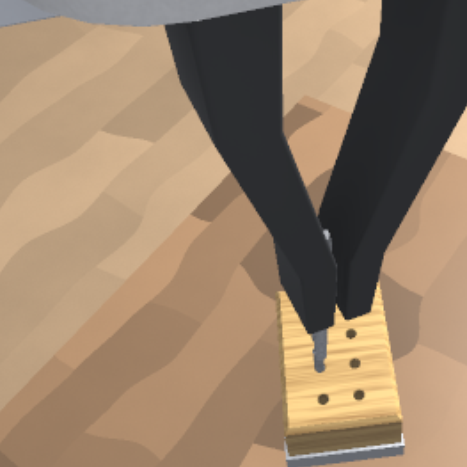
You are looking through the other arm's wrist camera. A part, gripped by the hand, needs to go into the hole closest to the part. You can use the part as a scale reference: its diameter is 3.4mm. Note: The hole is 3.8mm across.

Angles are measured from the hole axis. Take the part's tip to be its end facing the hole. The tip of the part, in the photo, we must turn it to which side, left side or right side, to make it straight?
right

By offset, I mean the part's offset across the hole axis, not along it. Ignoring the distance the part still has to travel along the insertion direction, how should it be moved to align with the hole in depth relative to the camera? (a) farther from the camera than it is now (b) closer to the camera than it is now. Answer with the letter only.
a

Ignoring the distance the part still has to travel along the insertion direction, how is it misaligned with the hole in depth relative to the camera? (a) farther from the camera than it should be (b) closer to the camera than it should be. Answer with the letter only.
b

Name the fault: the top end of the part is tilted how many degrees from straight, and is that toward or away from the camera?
2 degrees away from the camera

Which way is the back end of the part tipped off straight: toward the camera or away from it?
The back end is tipped away from the camera.

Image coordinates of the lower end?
(320, 356)

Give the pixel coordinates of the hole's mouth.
(322, 399)

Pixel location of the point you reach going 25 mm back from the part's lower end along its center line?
(322, 307)

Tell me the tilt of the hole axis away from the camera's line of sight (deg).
27

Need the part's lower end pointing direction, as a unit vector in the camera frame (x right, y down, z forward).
[-0.08, 0.64, 0.76]

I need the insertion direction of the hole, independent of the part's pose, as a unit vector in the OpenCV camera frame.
[0.00, 0.61, 0.79]

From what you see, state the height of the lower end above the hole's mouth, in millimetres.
31

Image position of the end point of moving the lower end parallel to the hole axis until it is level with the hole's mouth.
(325, 404)

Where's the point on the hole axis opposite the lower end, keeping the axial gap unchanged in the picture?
(317, 351)
